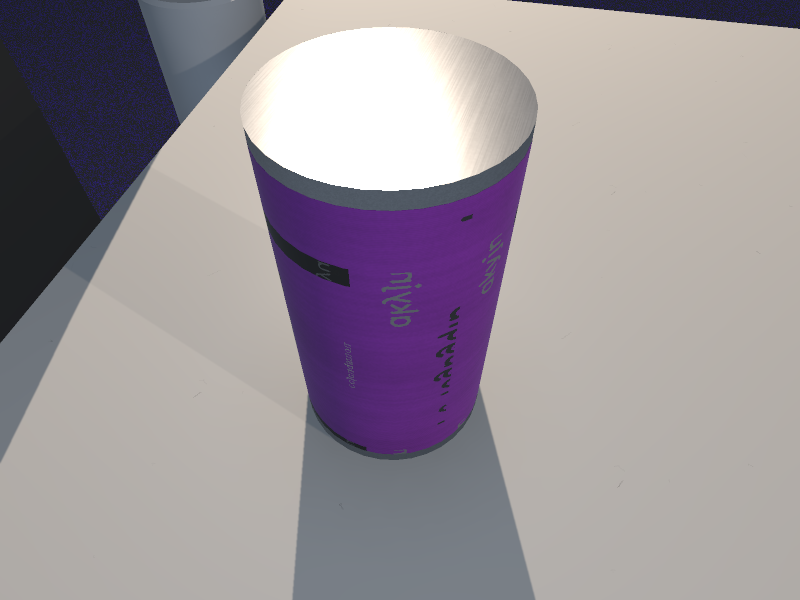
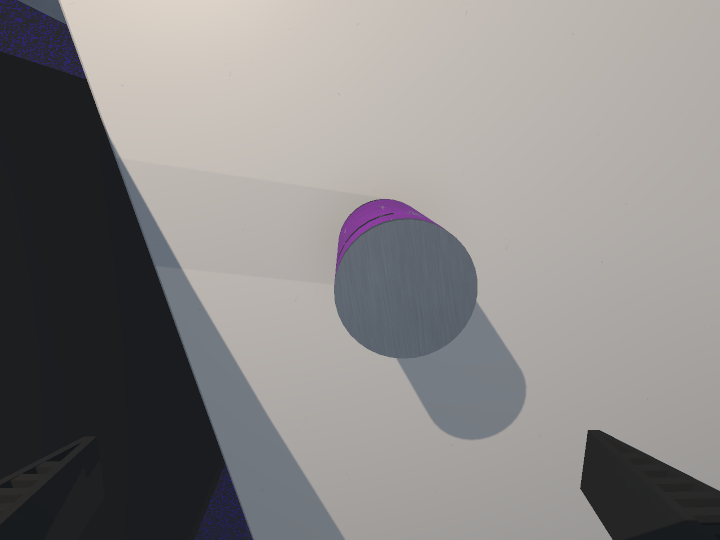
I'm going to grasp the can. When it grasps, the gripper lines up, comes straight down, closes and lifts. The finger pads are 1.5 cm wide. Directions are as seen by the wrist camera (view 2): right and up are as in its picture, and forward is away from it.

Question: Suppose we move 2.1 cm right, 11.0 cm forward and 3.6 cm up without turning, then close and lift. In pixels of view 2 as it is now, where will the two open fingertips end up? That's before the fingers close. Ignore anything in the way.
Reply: (281, 286) and (514, 286)

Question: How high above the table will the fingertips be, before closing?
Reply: 11.7 cm

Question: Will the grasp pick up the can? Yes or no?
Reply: Yes

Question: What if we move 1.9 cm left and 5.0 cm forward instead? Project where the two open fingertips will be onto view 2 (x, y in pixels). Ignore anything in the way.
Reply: (128, 400) and (454, 397)

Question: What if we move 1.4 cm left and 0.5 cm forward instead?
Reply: (51, 456) and (515, 450)

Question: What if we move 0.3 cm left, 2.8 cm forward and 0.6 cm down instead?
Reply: (147, 446) and (526, 441)
